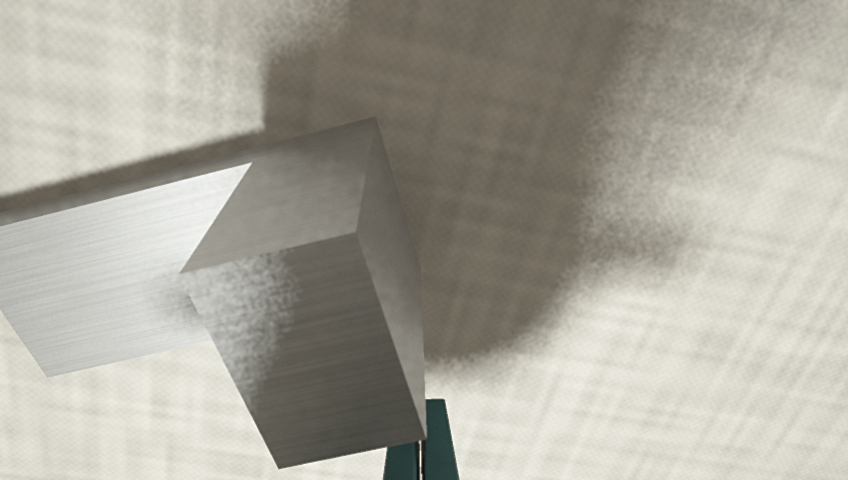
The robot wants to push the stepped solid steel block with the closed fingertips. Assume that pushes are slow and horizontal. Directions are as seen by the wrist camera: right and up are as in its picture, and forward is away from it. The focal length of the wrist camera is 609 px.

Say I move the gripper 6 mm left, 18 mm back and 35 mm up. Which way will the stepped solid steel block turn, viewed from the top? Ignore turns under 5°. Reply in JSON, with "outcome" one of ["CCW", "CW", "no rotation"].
{"outcome": "CCW"}
